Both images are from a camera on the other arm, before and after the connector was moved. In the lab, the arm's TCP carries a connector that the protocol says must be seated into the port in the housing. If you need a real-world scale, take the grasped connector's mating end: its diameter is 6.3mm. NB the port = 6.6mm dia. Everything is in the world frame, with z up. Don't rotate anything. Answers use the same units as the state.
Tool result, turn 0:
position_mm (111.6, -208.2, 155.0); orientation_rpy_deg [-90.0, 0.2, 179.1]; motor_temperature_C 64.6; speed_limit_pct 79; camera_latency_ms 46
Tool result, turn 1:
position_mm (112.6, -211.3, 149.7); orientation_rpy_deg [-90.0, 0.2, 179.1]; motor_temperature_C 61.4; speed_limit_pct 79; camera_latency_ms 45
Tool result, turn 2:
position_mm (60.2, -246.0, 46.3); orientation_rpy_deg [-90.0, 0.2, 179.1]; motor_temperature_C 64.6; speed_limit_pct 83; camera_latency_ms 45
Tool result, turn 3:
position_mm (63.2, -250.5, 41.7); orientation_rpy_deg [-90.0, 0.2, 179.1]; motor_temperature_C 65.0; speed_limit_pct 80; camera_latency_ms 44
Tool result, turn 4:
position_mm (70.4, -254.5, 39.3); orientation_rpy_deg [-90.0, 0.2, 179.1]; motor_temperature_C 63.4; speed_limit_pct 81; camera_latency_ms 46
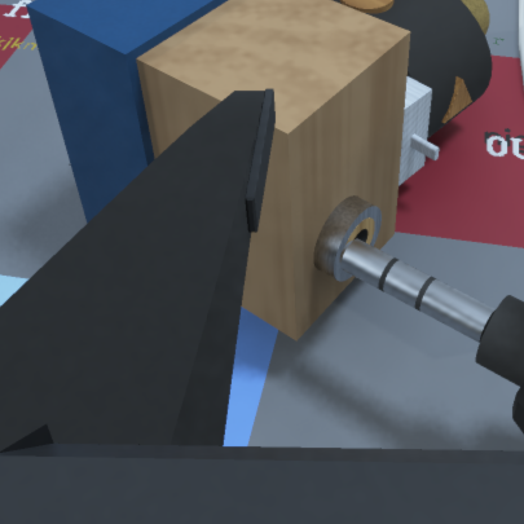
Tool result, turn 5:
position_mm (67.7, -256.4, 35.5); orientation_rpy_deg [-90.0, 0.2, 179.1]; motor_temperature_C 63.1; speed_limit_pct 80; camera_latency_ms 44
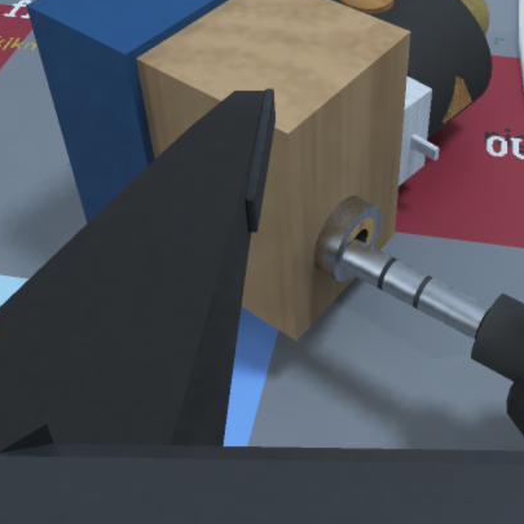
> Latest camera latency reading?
44 ms

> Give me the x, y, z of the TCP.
(67.7, -256.4, 35.5)

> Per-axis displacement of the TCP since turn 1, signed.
(-44.9, -45.1, -114.2)
